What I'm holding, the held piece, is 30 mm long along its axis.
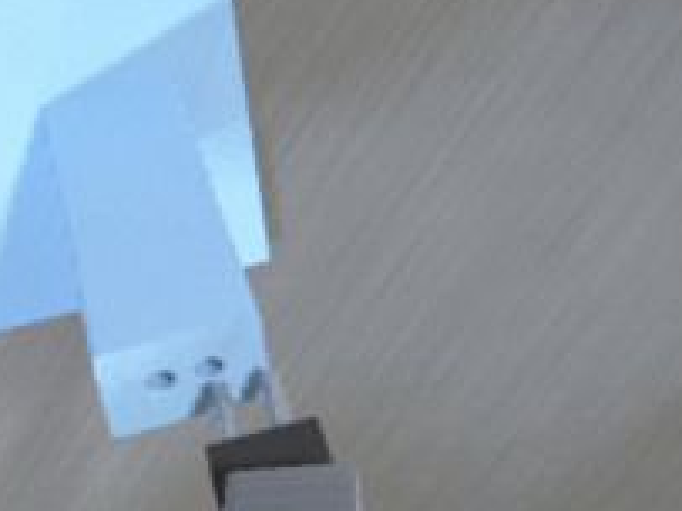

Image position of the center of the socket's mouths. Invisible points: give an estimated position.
(185, 376)
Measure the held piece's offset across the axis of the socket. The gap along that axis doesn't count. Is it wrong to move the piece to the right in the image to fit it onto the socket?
Yes
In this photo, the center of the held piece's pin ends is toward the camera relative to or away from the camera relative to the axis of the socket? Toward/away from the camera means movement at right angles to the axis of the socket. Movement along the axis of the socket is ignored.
away
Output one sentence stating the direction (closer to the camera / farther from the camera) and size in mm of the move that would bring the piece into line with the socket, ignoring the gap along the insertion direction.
Move it 1.4 mm closer to the camera.
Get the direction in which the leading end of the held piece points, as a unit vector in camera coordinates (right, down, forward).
[-0.26, -0.60, 0.76]
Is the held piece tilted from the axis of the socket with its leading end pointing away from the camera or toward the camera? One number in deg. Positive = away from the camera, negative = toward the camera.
-3
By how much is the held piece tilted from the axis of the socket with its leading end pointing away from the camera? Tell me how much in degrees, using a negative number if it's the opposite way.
-3
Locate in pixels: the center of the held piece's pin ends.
(243, 380)
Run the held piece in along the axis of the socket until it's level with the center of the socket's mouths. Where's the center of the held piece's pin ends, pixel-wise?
(239, 369)
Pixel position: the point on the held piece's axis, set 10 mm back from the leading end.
(266, 459)
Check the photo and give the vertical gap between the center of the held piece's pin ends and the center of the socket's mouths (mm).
1.7 mm
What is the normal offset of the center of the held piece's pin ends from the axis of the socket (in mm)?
5.7 mm
